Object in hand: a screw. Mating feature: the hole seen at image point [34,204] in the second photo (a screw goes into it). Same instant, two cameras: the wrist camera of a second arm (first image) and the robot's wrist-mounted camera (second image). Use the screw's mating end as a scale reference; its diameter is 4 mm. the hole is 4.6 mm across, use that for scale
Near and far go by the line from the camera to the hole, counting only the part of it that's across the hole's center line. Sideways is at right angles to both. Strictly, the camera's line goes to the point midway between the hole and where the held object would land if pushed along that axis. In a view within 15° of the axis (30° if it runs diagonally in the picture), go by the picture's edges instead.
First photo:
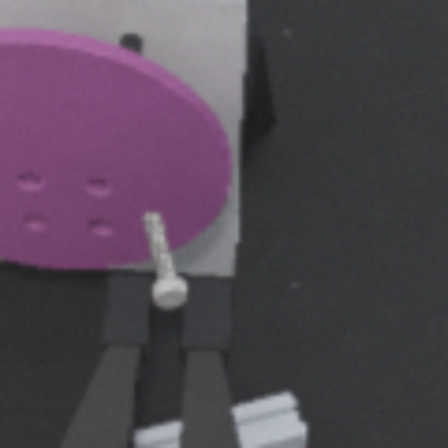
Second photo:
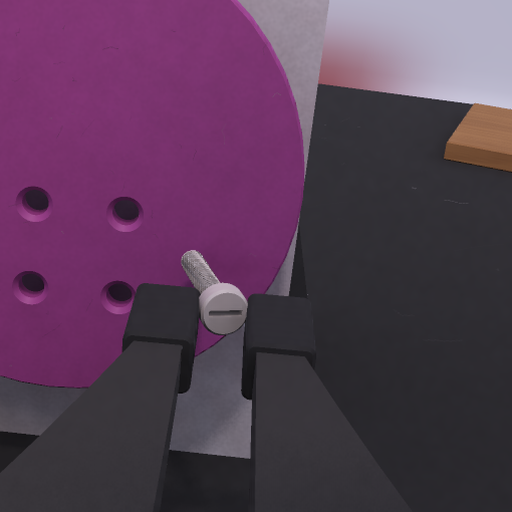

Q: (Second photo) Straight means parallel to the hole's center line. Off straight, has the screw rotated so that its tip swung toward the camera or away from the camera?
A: Away from the camera
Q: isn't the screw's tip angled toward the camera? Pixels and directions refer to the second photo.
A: no
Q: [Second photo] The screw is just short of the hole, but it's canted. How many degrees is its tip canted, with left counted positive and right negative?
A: +15.2°
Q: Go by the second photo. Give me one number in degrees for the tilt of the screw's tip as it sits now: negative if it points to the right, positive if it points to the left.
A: +15.2°
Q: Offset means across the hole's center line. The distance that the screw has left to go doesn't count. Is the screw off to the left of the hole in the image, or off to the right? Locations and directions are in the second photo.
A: It's off to the right.
